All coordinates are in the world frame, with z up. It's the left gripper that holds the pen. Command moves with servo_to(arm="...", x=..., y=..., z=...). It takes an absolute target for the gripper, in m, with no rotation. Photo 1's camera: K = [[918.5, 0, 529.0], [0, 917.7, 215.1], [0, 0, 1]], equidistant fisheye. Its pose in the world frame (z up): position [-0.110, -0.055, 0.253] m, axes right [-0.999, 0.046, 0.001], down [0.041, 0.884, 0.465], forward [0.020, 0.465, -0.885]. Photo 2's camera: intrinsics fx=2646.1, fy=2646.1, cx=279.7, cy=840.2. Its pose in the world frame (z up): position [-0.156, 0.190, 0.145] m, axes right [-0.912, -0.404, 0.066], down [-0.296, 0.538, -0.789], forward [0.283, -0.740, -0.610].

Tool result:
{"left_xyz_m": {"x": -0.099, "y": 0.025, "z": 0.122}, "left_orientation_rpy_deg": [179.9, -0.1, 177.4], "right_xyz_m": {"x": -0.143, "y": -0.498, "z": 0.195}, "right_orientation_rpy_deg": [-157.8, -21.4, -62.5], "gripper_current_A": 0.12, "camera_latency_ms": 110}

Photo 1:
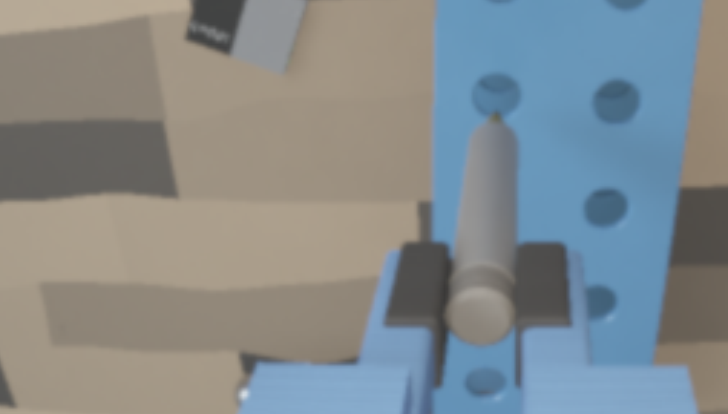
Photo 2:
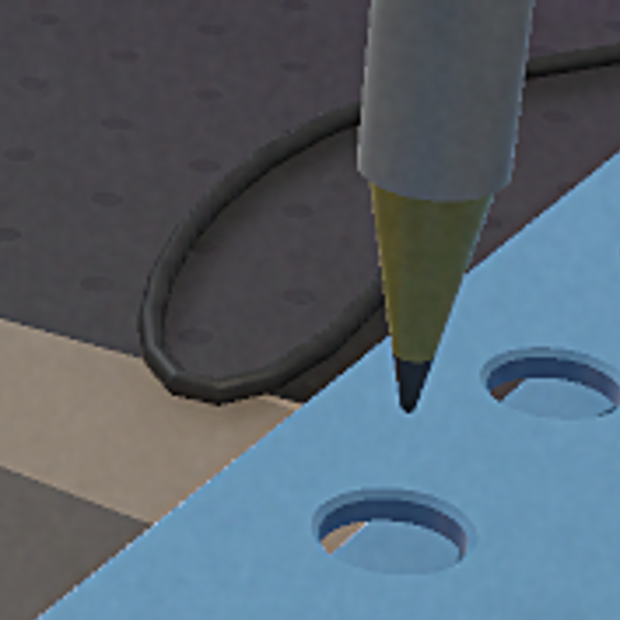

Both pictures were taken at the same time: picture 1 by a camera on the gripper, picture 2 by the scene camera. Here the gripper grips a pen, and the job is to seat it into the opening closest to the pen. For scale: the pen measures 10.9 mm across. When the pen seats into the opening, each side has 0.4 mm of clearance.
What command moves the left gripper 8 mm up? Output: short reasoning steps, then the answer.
Now at {"x": -0.099, "y": 0.025, "z": 0.122}
Move by {"x": 0.000, "y": 0.000, "z": 0.008}
x: -0.099 + 0.000 = -0.099
y: 0.025 + 0.000 = 0.025
z: 0.122 + 0.008 = 0.130
Final answer: servo_to(arm="left", x=-0.099, y=0.025, z=0.130)

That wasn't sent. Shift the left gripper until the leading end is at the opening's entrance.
servo_to(arm="left", x=-0.099, y=0.025, z=0.111)
